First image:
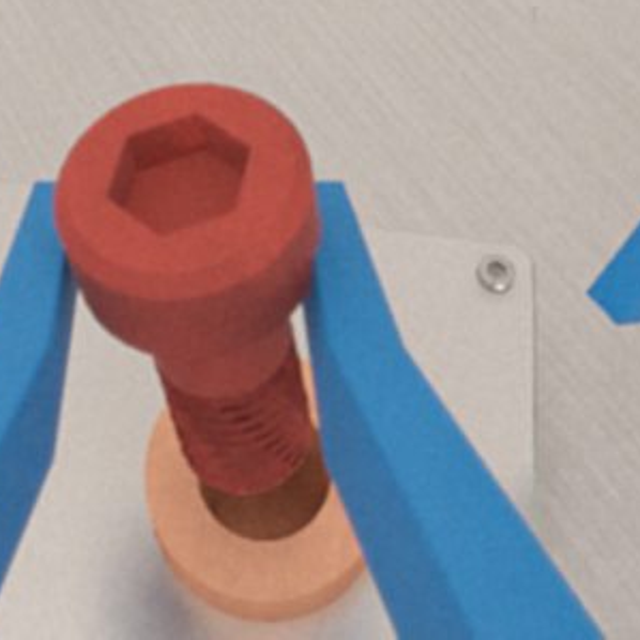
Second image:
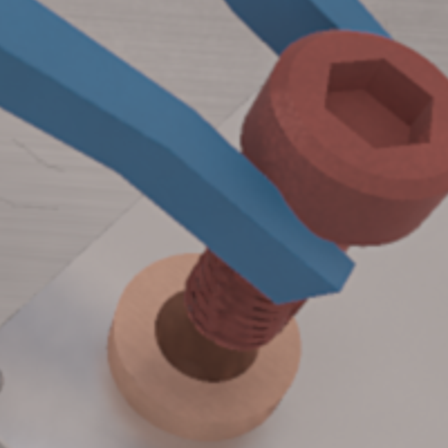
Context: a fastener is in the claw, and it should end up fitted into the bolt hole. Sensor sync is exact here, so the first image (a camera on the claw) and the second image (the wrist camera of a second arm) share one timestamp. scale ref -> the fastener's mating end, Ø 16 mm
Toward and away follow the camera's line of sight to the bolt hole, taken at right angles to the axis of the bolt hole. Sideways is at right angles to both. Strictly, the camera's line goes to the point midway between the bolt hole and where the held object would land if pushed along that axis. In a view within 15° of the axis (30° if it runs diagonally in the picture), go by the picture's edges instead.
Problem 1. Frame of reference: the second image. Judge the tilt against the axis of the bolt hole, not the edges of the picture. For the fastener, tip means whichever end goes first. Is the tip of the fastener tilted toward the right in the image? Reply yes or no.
no
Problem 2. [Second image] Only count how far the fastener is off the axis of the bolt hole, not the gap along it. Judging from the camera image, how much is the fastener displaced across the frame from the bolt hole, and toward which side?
1.6 mm toward the right
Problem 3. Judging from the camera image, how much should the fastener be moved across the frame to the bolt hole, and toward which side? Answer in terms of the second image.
1.6 mm toward the left
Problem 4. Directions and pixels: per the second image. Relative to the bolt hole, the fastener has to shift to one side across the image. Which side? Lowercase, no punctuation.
left
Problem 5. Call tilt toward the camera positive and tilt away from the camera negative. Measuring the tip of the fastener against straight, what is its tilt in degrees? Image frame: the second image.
+4.3°
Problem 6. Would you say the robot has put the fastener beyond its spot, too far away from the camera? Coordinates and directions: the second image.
Yes
